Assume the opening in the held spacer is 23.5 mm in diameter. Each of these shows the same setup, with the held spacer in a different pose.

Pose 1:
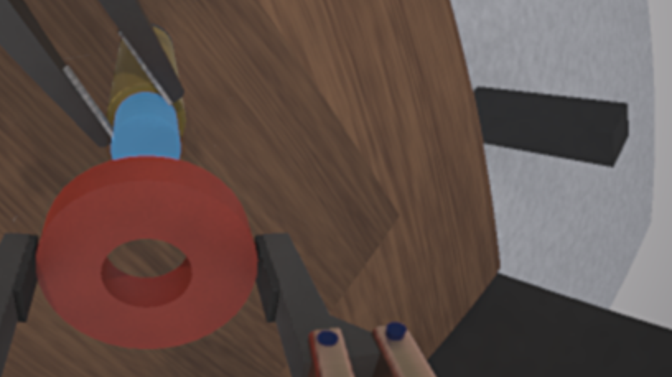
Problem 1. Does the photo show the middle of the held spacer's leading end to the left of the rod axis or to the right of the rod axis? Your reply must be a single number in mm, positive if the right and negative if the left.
0
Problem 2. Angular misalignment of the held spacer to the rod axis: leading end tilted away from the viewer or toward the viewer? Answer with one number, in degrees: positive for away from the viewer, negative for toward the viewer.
-3
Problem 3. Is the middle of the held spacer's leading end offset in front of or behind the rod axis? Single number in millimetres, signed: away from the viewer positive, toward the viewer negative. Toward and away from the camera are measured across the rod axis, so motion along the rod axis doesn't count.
17
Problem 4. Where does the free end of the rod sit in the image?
[145, 149]

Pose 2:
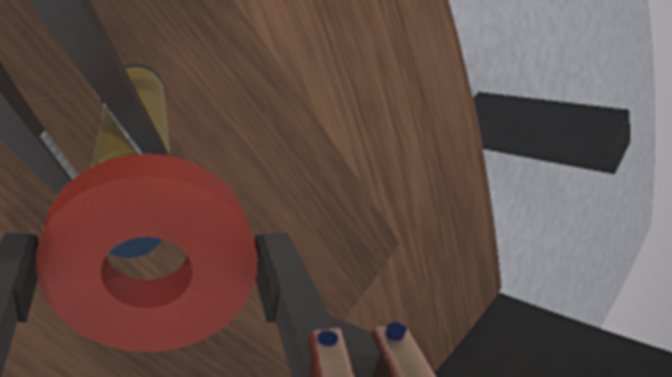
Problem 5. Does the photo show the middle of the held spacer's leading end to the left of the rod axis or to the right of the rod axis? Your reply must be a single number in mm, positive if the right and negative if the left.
5
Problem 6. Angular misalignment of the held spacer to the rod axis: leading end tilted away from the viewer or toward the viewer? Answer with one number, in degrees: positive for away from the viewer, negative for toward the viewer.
0
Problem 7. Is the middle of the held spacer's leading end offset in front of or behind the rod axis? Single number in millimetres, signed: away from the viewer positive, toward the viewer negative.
1
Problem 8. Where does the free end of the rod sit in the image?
[127, 228]

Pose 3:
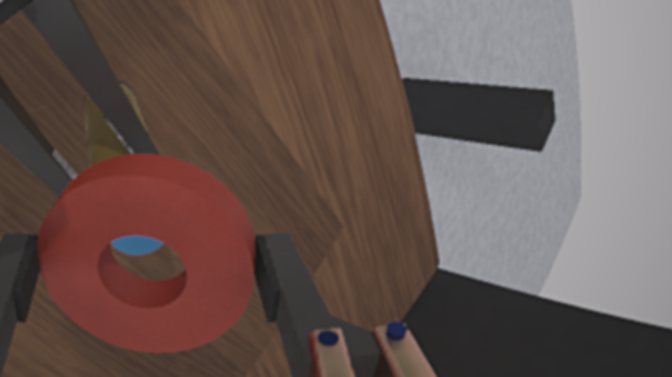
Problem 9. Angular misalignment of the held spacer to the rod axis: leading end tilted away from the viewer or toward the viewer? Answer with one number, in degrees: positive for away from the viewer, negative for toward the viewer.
5
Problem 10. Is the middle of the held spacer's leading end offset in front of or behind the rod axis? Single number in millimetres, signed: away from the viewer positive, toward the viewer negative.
-14
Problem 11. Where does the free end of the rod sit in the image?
[139, 229]

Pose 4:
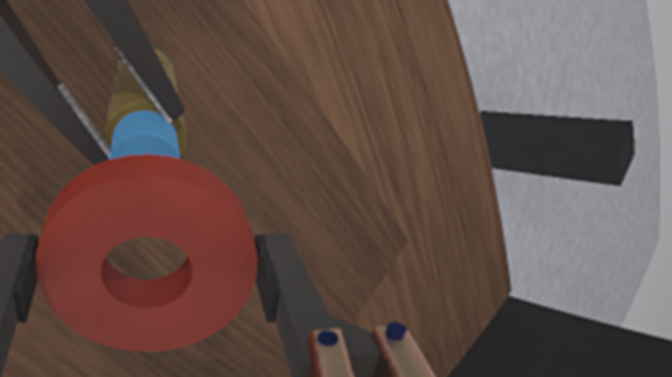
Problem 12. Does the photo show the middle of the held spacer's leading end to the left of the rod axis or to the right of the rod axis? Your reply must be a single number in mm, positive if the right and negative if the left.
1
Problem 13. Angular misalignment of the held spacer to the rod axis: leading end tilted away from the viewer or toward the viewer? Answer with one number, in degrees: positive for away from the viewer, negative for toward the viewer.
-3
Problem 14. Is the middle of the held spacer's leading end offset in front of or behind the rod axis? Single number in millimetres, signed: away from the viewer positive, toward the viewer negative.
16
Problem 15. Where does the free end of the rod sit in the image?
[144, 169]

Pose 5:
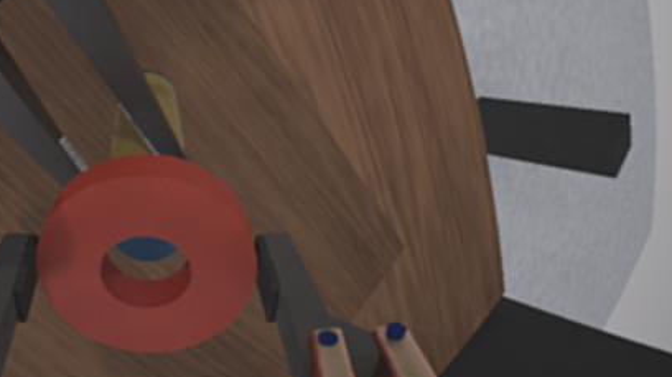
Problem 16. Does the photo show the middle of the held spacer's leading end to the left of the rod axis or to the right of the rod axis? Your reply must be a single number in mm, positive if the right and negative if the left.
0
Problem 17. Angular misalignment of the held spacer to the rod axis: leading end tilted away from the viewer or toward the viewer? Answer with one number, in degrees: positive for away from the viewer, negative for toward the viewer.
0
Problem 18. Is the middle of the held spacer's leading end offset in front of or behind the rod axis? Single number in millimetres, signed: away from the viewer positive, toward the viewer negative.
-1
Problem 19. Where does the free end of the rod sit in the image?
[148, 232]

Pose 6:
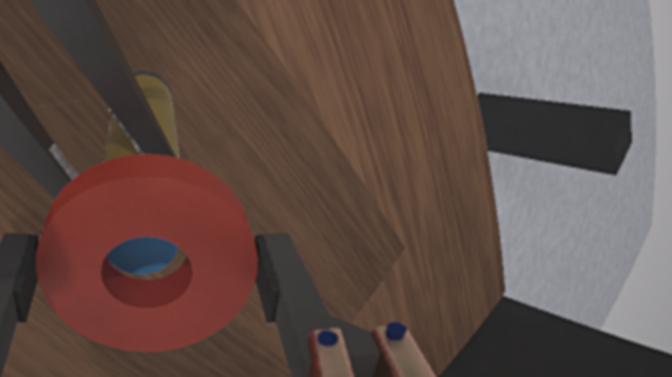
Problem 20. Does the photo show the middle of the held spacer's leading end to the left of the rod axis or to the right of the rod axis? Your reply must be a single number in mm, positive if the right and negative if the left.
2
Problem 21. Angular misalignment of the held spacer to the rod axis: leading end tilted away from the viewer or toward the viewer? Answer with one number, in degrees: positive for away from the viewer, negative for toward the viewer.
0
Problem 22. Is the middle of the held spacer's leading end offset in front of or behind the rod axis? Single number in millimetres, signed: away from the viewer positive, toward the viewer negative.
-1
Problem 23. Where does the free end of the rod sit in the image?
[140, 244]

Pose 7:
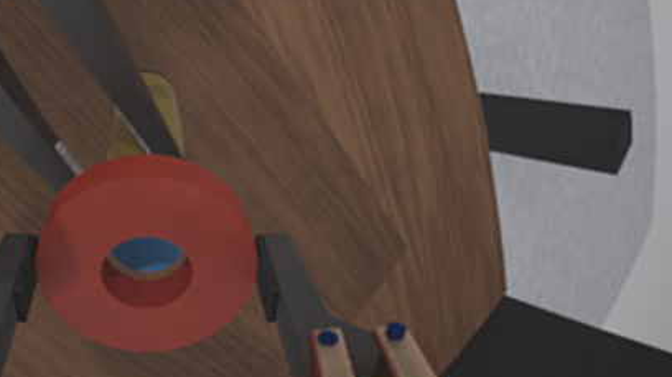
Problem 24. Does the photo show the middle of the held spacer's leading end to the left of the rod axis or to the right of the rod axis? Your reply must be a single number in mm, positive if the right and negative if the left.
0
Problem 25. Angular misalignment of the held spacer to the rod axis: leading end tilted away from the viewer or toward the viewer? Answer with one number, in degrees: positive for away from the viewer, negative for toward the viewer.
0
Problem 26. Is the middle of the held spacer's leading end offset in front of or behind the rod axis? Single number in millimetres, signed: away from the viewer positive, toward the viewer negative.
0
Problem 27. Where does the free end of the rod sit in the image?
[146, 241]
